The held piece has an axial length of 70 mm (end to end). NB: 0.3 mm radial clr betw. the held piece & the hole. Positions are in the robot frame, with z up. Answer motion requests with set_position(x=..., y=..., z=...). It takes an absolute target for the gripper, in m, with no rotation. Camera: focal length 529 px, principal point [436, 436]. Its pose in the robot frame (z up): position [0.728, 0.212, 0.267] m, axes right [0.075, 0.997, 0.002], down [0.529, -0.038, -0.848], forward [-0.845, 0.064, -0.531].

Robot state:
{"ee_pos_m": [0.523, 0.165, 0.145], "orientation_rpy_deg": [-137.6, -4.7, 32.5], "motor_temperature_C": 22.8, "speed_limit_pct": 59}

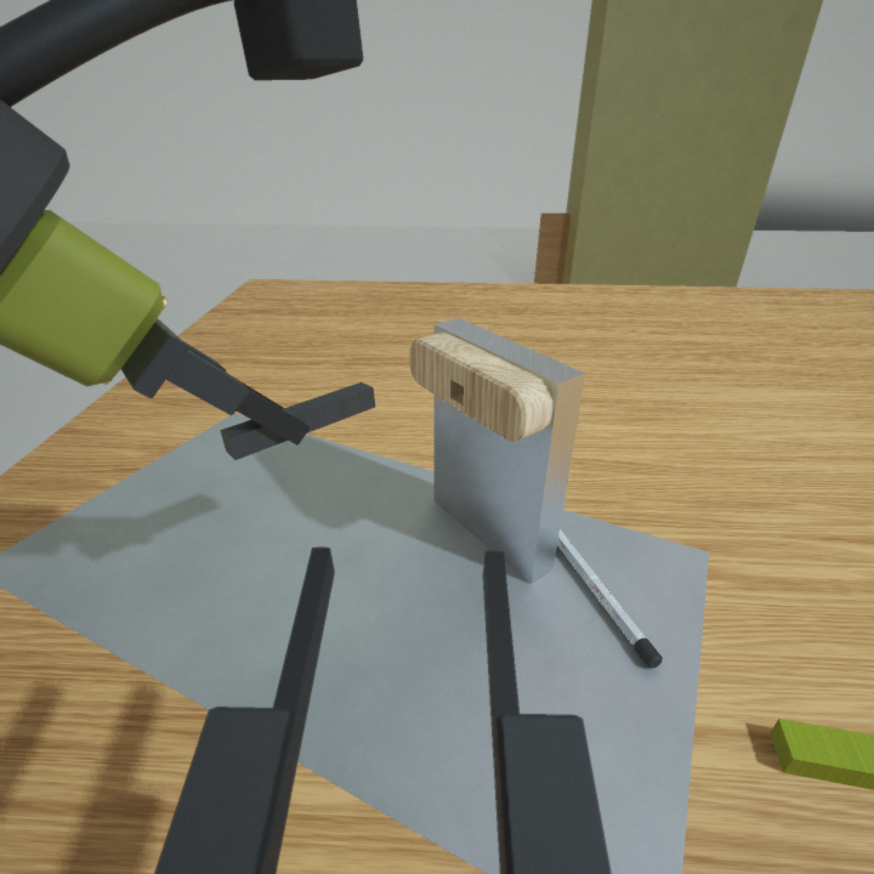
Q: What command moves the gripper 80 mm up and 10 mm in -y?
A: set_position(x=0.523, y=0.155, z=0.225)

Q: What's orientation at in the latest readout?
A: [-137.6, -4.7, 32.5]

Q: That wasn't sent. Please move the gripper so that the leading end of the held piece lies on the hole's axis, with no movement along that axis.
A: set_position(x=0.534, y=0.172, z=0.138)
